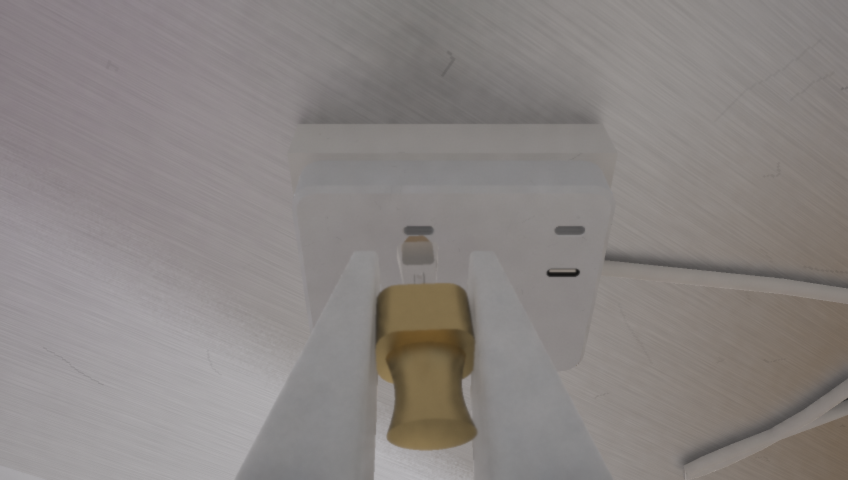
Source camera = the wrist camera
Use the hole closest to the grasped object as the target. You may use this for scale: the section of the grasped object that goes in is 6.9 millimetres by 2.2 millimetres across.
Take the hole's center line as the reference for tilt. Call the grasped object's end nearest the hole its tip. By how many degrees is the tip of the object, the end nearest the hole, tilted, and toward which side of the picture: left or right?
3° to the left
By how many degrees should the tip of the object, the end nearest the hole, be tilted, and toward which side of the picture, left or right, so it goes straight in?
3° to the right
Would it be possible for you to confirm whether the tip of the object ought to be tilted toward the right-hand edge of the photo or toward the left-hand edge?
It ought to be tilted toward the right-hand edge.
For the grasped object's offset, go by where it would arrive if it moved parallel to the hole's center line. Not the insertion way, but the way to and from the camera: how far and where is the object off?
4.8 mm too close to the camera
